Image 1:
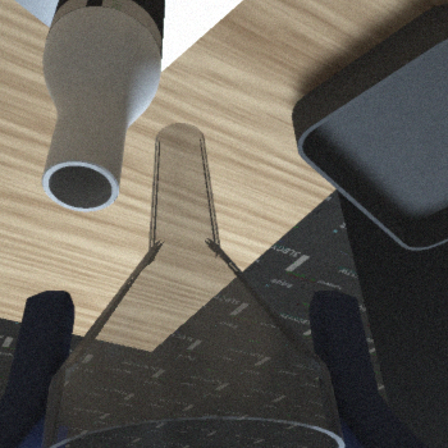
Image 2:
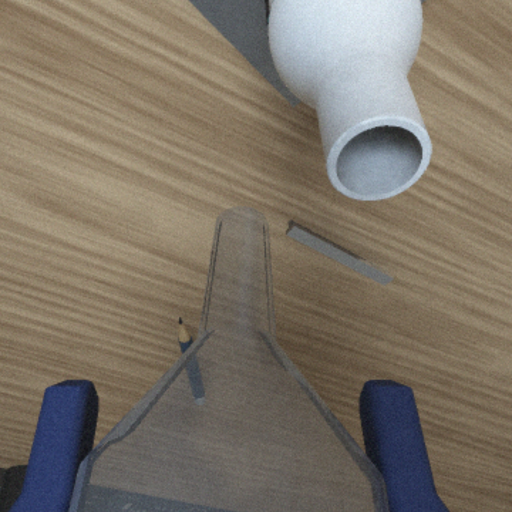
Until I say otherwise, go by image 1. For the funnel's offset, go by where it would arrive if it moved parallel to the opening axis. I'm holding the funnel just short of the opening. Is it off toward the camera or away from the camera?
It's off toward the camera.
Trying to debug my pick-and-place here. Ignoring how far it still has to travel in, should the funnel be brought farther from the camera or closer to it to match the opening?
Farther
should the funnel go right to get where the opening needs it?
no
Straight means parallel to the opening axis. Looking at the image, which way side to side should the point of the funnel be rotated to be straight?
Right
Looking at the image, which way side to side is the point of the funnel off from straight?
Left
